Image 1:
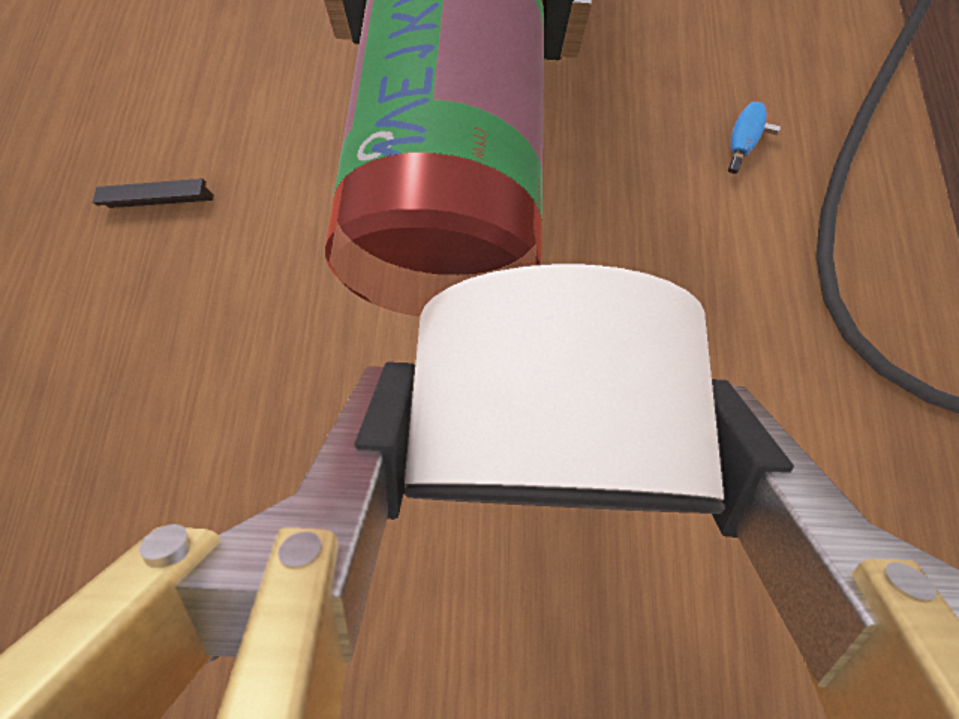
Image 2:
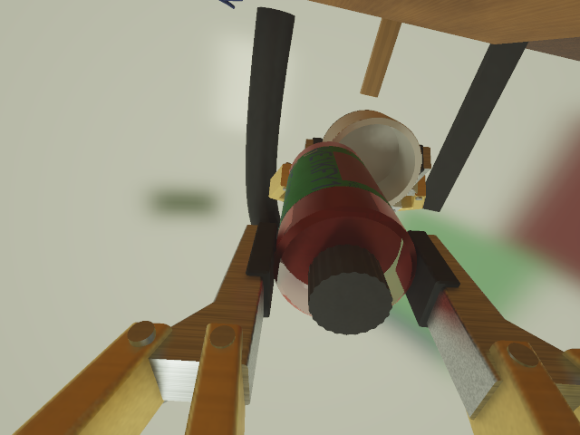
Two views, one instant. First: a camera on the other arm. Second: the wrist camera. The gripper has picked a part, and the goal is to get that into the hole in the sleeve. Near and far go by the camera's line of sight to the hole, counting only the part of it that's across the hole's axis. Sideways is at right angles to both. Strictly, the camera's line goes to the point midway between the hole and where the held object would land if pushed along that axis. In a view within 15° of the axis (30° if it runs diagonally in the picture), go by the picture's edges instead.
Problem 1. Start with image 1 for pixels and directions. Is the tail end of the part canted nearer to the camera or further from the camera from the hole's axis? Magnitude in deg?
0°
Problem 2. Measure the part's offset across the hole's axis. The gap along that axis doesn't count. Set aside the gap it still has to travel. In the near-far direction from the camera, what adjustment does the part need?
Move it farther from the camera.
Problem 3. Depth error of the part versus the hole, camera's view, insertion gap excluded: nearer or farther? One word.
nearer
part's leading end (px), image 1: (433,282)
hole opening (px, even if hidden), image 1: (555,330)
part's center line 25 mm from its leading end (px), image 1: (443,174)
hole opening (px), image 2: (371,168)
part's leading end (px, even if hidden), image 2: (326,178)
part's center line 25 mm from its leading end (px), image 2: (329,196)
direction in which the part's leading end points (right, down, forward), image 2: [0.05, -0.45, 0.89]
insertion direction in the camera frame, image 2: [0.05, -0.45, 0.89]
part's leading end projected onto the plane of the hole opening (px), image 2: (325,175)
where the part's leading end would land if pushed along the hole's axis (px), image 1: (431,312)
